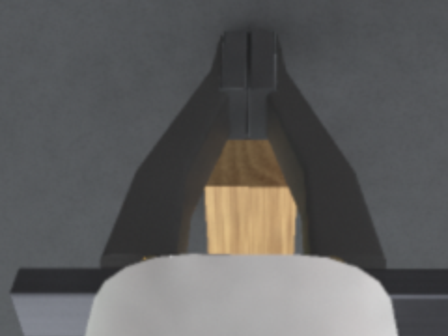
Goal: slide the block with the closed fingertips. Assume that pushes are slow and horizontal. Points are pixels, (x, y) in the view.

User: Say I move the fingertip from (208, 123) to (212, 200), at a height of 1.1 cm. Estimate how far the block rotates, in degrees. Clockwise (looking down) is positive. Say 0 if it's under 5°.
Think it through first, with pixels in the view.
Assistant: In the view, it goes mostly down.
The center of mass is at (251, 201).
The push's line passes left of the center of mass.
Pushing down, left of the center of mass, turns it counterclockwise.
Answer: -28
